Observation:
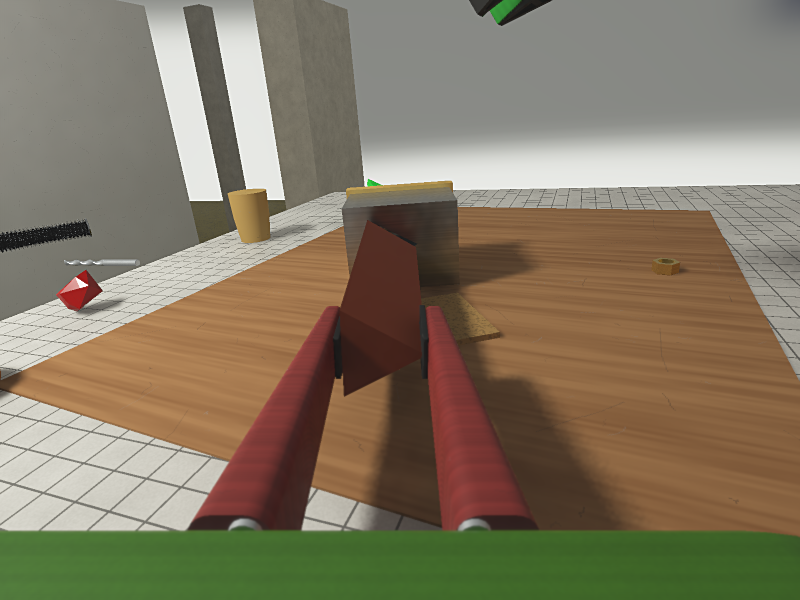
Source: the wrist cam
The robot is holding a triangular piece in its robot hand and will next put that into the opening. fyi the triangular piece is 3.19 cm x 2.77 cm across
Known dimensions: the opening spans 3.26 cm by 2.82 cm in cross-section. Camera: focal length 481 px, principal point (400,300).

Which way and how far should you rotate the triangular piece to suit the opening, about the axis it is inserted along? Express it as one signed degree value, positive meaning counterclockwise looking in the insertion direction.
+4.2°
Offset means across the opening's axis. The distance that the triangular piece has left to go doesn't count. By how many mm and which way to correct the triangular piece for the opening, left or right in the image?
0.9 mm right
